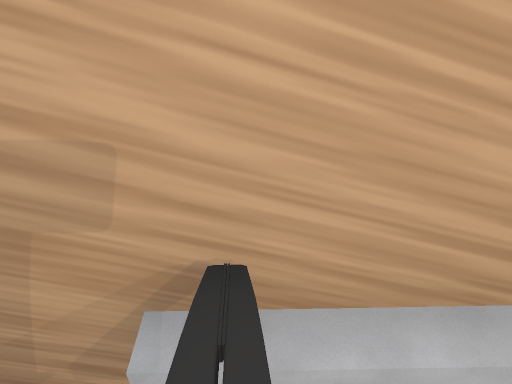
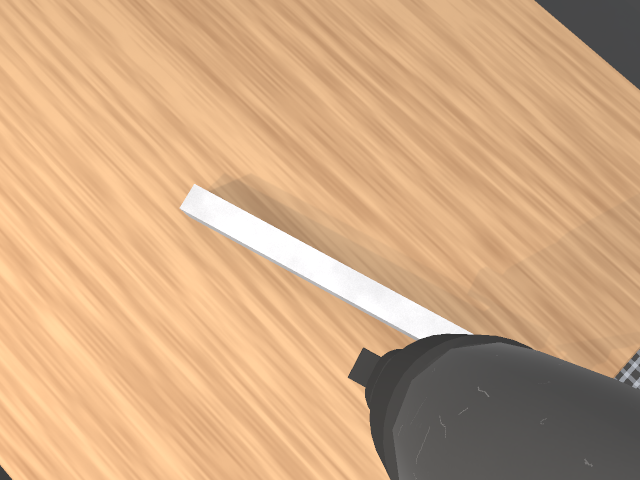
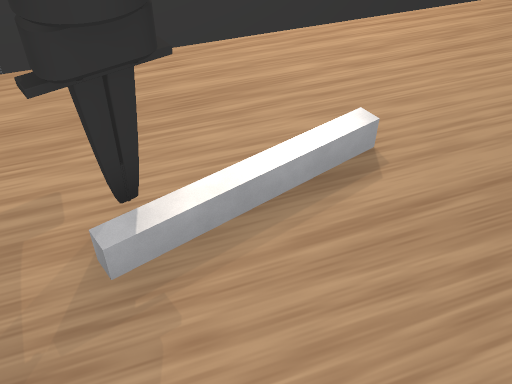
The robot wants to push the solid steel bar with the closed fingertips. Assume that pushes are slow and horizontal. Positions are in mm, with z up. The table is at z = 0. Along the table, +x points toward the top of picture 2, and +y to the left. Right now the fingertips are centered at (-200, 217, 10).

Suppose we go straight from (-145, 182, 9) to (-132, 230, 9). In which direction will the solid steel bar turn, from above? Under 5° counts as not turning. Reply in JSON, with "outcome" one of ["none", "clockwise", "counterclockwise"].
{"outcome": "none"}
